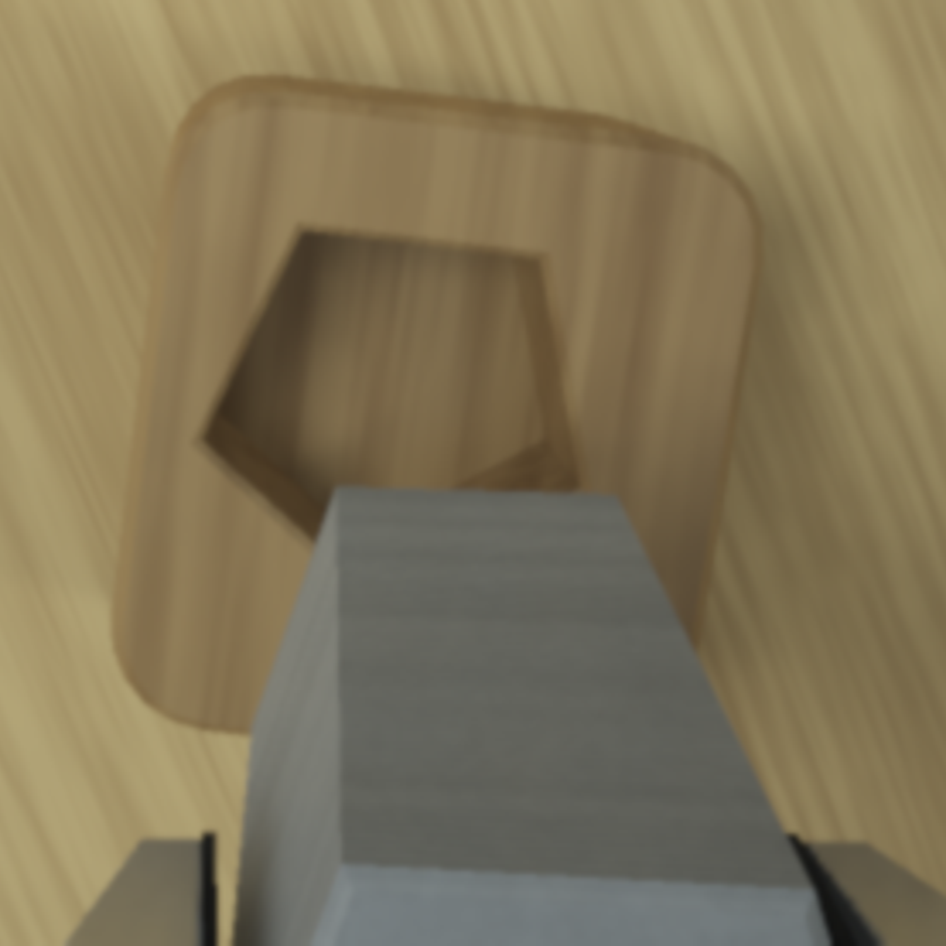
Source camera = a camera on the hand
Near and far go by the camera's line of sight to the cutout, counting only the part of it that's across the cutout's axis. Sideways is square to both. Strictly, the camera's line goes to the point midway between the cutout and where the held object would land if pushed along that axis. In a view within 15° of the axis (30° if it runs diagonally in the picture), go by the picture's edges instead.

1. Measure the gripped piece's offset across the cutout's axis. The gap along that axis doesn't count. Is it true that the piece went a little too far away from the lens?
Yes

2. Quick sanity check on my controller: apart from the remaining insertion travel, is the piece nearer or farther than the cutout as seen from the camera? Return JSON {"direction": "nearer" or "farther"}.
{"direction": "farther"}

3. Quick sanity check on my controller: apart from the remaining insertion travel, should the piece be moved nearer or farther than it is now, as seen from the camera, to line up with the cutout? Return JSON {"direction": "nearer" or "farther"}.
{"direction": "nearer"}

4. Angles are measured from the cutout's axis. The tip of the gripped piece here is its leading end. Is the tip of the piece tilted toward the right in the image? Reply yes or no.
yes

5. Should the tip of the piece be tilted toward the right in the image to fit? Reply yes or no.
no

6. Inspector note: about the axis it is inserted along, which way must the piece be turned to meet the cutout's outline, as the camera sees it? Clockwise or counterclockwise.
clockwise

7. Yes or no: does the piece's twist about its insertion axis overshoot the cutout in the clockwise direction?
No

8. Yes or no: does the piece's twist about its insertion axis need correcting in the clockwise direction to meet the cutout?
Yes
